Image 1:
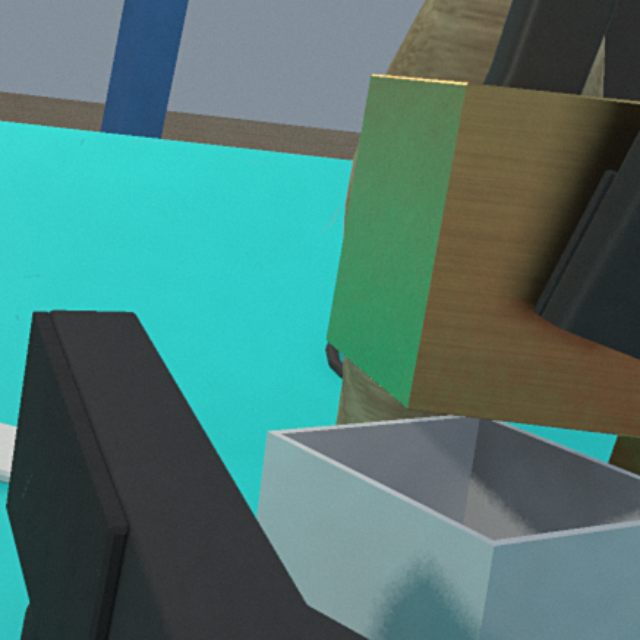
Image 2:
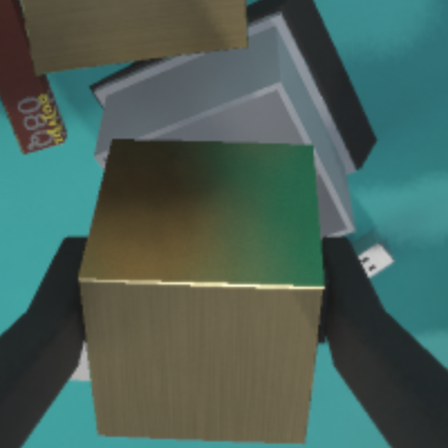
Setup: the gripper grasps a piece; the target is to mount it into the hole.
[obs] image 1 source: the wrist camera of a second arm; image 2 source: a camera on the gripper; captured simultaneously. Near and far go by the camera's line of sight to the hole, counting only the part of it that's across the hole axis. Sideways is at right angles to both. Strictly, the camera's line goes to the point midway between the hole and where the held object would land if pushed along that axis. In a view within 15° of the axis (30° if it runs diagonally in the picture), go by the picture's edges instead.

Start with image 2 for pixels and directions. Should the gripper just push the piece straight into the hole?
No. Tilt the piece's tail end 3° away from the viewer, pivoting on its leading end. Turn it 26° anticlockwise, as seen from its tail end. Shift the piece 3.4 mm to the right and 1.6 mm away from the viewer. Then push it straight in.
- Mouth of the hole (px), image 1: x=485, y=469
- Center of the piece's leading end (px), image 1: x=499, y=388
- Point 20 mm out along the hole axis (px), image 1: x=508, y=327
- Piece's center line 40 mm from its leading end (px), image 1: x=556, y=96
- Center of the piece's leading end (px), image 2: x=211, y=220
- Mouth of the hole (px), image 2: x=228, y=194
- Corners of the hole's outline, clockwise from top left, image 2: x=102, y=158, x=277, y=89, x=347, y=228, x=187, y=283
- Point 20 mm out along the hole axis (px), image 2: x=228, y=258
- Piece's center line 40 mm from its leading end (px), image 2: x=200, y=367
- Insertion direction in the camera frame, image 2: [0.02, -0.69, 0.73]
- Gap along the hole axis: 10.6 mm
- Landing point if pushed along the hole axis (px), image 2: x=212, y=188
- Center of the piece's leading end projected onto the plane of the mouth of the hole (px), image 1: x=488, y=461

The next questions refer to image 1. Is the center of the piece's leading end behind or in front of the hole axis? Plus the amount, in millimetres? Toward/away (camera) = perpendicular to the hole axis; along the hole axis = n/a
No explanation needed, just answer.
Behind, 3.7 mm

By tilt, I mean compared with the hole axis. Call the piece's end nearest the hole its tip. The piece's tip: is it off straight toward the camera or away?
Toward, by 2°.
